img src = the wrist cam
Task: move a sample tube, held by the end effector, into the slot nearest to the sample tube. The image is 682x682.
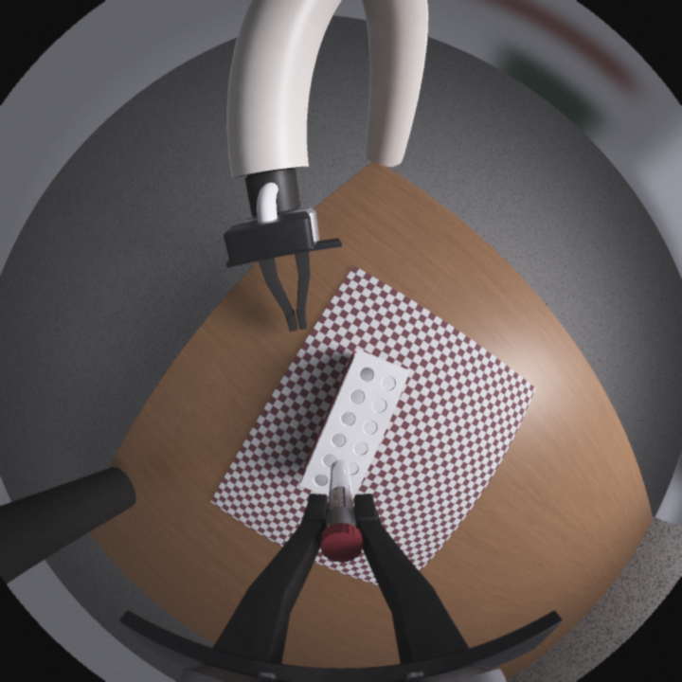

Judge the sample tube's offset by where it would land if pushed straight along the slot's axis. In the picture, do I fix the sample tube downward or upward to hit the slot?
Fix it upward in the picture.
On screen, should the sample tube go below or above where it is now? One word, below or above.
above
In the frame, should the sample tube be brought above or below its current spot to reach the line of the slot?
Above
